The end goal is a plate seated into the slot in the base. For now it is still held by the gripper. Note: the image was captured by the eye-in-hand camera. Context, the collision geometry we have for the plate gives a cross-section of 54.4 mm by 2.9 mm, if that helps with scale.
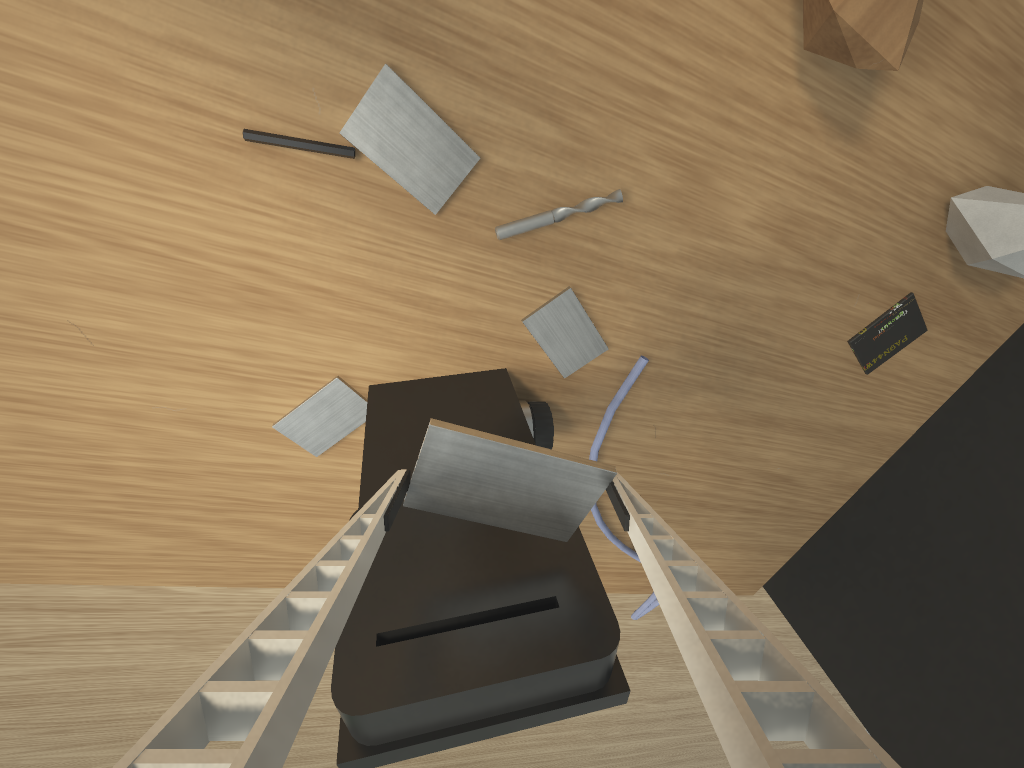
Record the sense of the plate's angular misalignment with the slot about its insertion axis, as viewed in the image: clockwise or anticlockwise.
clockwise

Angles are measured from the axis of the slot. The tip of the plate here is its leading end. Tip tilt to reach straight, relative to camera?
5.5° toward the camera.

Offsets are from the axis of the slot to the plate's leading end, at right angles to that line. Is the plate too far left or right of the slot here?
right

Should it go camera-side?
Yes.

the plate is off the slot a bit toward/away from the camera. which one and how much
away, 21 mm

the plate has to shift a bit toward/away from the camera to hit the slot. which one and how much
toward, 21 mm

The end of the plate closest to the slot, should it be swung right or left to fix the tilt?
It should be swung right.
